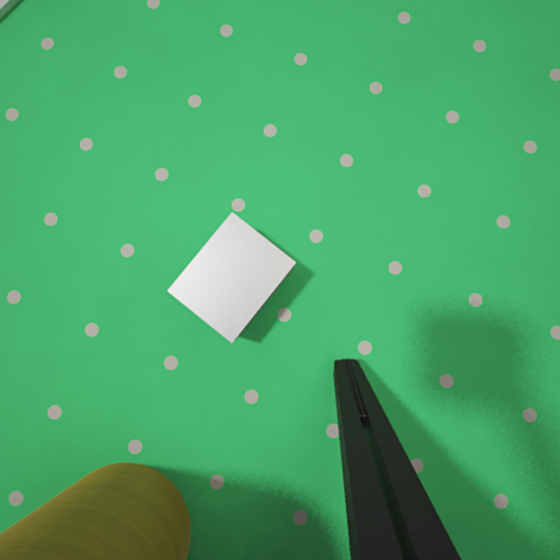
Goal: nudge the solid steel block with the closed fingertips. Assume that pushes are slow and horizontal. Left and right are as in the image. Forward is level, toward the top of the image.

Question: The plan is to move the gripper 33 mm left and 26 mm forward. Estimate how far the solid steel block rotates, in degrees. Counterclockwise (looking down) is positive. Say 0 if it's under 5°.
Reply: 0

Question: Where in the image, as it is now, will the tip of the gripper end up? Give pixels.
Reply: (257, 295)
